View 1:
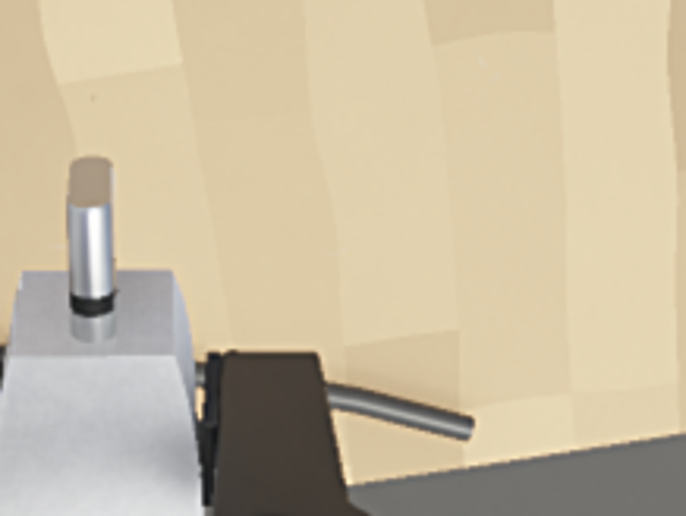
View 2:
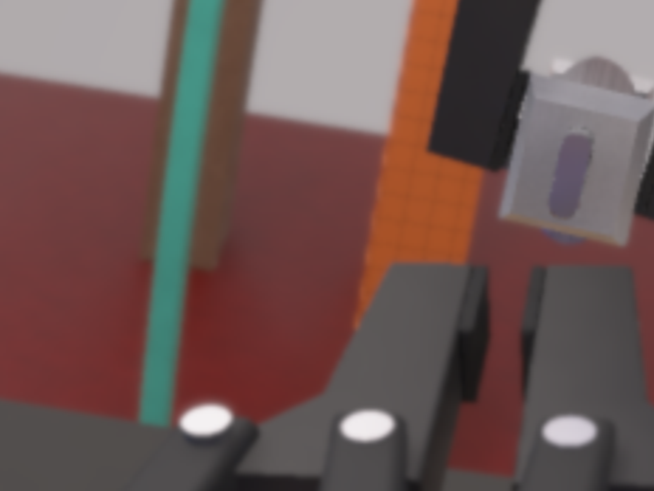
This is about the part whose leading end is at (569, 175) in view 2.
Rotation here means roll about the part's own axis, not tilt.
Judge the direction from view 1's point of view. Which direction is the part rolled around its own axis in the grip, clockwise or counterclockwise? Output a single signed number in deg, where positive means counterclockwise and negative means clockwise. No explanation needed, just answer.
4
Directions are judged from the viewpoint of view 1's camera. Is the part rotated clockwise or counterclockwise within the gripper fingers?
Counterclockwise
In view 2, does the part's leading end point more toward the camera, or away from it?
Toward
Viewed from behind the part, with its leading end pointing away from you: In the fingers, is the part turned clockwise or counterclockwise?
Clockwise
